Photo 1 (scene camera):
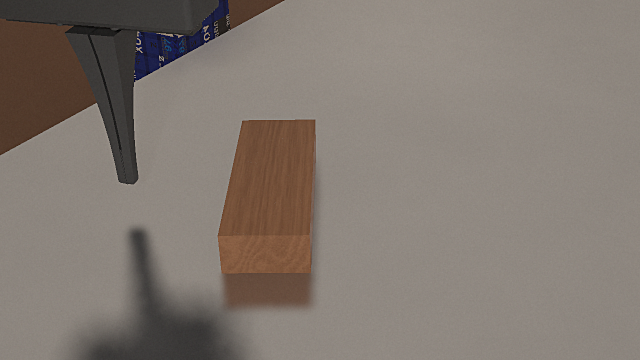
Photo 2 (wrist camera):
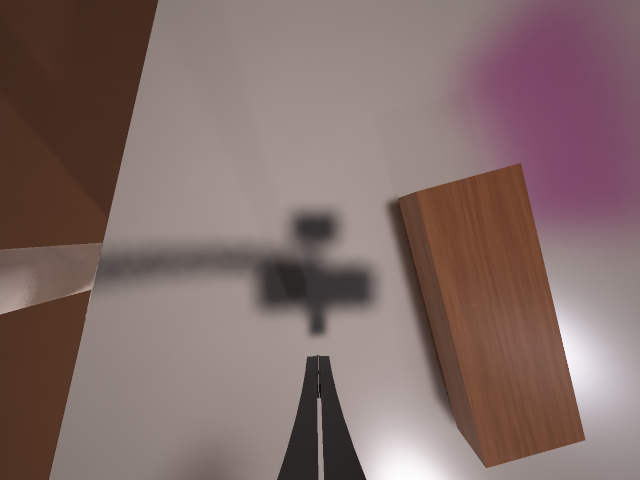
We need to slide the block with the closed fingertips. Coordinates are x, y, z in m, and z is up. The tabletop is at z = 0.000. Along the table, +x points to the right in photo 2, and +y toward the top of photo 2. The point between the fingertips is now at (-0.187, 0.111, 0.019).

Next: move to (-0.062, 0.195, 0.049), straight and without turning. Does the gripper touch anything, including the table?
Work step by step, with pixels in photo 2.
Path of the gripper's tip: (318, 360) to (636, 188)
Height above the table: 0.019 m to 0.049 m
Nothing is in the way.
Answer: No.
